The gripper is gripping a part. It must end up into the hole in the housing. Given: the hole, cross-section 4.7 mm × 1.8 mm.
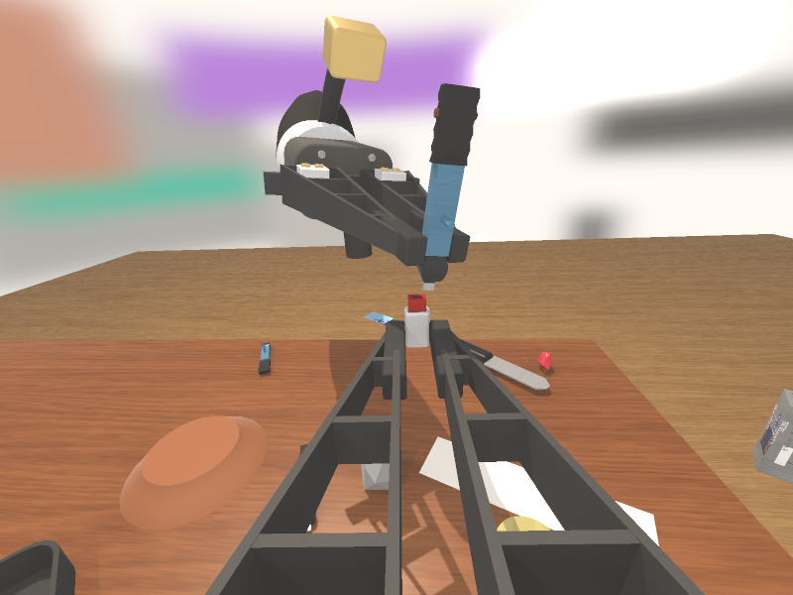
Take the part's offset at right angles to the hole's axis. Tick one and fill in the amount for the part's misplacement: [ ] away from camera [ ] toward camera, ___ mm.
Toward camera, 2.8 mm
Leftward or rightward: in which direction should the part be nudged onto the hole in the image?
Leftward
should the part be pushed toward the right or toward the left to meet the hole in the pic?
toward the left
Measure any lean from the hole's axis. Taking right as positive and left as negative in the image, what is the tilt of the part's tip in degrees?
-7°
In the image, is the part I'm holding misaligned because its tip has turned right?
No
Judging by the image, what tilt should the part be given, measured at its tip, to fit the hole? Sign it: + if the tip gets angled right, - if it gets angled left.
7°
